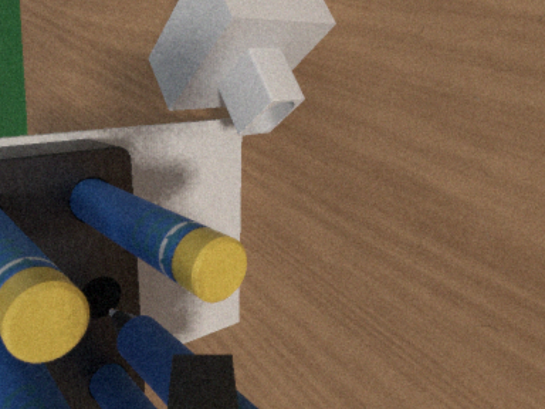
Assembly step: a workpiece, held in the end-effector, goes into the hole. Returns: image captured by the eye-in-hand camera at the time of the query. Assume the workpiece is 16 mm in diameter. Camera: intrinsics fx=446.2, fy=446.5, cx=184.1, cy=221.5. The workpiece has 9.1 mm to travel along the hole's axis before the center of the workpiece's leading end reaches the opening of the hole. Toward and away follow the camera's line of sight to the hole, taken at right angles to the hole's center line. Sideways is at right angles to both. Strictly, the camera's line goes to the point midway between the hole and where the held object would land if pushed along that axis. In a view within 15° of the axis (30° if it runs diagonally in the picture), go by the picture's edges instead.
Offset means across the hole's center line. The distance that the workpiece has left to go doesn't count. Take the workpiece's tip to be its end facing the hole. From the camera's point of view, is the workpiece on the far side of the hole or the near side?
The far side
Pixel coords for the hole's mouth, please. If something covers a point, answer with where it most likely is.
(100, 297)
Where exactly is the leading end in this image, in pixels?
(111, 310)
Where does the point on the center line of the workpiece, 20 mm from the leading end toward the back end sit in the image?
(135, 334)
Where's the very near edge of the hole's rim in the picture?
(86, 283)
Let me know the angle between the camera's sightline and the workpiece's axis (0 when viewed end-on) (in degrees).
35
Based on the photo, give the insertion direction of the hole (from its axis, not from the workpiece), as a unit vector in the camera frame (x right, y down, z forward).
[-0.55, -0.24, 0.80]
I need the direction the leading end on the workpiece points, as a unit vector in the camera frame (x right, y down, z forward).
[-0.55, -0.24, 0.80]
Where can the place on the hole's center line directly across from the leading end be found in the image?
(110, 306)
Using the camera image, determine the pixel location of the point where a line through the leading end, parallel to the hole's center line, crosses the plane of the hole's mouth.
(101, 301)
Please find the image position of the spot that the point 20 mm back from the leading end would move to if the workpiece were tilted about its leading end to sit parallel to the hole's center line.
(135, 334)
